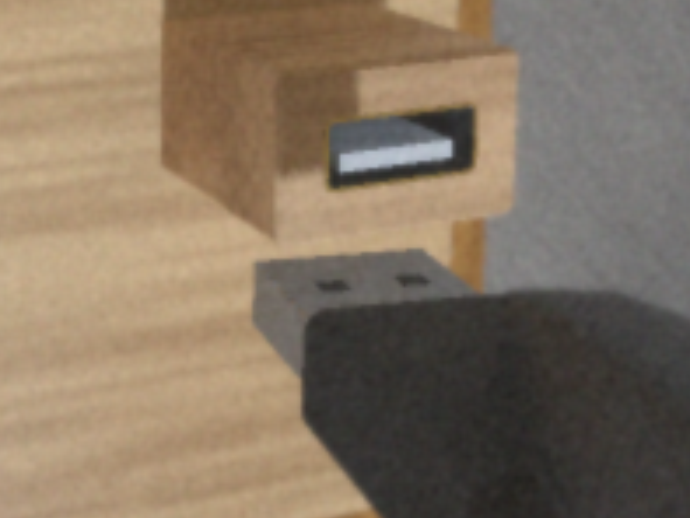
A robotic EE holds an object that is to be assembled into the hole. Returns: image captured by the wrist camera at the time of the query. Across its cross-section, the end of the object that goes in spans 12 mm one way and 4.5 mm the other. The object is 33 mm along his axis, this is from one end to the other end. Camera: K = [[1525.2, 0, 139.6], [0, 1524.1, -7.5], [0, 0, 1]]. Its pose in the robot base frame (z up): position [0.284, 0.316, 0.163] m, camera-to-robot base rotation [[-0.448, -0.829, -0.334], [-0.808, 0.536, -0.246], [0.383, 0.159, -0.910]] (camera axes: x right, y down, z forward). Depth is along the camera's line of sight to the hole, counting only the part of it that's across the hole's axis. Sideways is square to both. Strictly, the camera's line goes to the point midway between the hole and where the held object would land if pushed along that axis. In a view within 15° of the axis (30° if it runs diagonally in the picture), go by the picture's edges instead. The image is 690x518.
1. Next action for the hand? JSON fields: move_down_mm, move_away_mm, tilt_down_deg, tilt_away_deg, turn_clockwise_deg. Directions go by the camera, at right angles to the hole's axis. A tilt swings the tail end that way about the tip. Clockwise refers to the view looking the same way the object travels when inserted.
{"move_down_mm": -10.6, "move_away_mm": 5.4, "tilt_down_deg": -4, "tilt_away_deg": 7, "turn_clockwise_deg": -1}
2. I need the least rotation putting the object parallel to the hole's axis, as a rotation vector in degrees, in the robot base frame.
[7, -4, 0]
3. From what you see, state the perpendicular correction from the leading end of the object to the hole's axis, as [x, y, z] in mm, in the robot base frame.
[0.5, -11.9, 0.0]
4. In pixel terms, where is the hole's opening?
(402, 146)
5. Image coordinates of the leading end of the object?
(338, 285)
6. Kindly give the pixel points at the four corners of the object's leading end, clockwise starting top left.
(252, 259), (423, 246), (420, 310), (251, 325)
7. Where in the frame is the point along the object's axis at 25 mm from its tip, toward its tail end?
(520, 458)
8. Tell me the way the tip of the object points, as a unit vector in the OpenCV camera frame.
[-0.25, -0.17, 0.95]
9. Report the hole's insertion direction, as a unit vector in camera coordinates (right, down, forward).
[-0.38, -0.16, 0.91]
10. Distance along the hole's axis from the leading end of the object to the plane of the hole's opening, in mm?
8.6 mm
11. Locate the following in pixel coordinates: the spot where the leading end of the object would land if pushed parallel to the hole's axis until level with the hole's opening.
(277, 245)
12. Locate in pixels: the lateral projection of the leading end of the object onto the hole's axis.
(470, 178)
